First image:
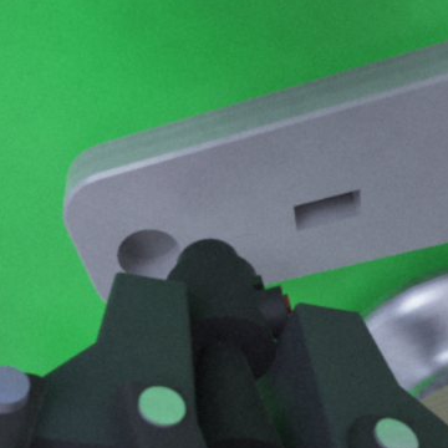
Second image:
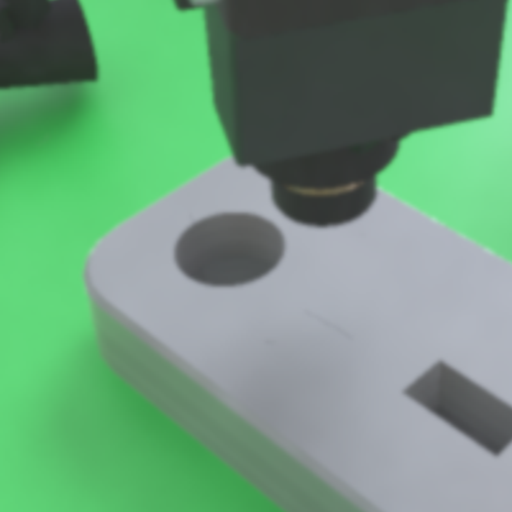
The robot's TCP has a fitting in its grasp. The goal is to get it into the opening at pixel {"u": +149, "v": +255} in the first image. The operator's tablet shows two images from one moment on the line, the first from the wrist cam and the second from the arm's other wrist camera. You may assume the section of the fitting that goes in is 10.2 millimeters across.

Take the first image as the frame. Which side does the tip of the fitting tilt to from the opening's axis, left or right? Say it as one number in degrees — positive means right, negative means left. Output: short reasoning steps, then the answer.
Tip at (207, 263)
30 mm back along its center line: (226, 410)
If it were straight, that would be at (228, 412)
The difference has a component of 1.9 px left
At about 7.85 px/mm, that's 1.9 / 7.85 = 0.2 mm
Its tail end leans asin(0.2 / 30) = 0° that way
So: 0

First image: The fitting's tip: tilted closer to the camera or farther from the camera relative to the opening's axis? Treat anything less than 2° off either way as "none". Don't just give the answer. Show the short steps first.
If it were straight, the fitting would be seen about 40° from end-on
It's seen about 39° from end-on
Its tail end leans 40 - 39 = 1° closer to the camera, so its tip points farther from the camera
So: none

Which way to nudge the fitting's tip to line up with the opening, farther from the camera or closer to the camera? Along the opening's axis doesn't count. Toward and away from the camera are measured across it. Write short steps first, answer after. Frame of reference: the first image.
The first image: tip at (207, 263), opening at (149, 255)
The second image: tip at (324, 194), opening at (229, 248)
Let g be the gap along the axis, d the offset away from the first image's camera, and s the offset to the right in the first image
s ≈ 9.8 mm
In the first image it looks 1.6 mm out along the axis: 0.62 g + 0.78 d - 0.05 s = 1.6
In the second image it looks 3.9 mm out along the axis: 0.75 g - 0.3 d - 0.59 s = 3.9
Solving: g = 10.6 mm, d = -5.8 mm
So: farther

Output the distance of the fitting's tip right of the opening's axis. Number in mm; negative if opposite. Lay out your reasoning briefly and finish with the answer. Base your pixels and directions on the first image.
Tip at (207, 263), opening at (149, 255)
Gap along the axis ≈ 10.6 mm
Pushed straight in, it lands at (201, 223)
Its miss has a component of 55.4 px right
Scale that way ≈ 5.67 px/mm
Offset = 55.4 / 5.67 = 9.8 mm
So: 9.8
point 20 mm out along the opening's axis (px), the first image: (152, 335)
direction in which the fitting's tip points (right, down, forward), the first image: [0.00, -0.74, 0.68]
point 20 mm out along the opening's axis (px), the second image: (210, 89)
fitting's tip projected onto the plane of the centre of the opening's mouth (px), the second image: (329, 276)

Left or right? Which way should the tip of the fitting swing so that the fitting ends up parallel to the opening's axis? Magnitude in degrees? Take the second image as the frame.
0°
